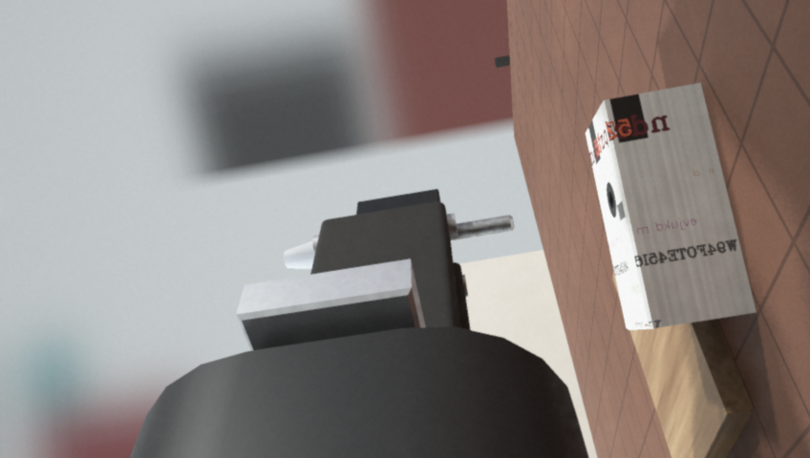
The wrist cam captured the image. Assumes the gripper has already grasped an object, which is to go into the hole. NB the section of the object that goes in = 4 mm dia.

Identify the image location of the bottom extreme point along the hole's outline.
[613, 208]

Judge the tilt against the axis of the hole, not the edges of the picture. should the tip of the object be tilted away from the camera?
yes

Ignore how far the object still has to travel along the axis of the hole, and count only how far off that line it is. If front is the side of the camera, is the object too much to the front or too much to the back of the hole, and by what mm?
Too much to the front, 1.9 mm.

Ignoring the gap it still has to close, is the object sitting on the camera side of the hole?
Yes

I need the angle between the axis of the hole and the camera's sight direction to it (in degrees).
78

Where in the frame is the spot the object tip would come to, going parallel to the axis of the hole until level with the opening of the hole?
[614, 205]

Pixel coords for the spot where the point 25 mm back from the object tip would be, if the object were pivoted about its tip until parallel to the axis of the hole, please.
[413, 239]

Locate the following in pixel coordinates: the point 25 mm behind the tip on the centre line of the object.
[414, 238]

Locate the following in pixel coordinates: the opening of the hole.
[611, 199]

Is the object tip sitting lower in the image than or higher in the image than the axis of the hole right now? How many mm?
1.4 mm lower

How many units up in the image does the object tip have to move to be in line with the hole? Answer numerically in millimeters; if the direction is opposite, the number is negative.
1.4
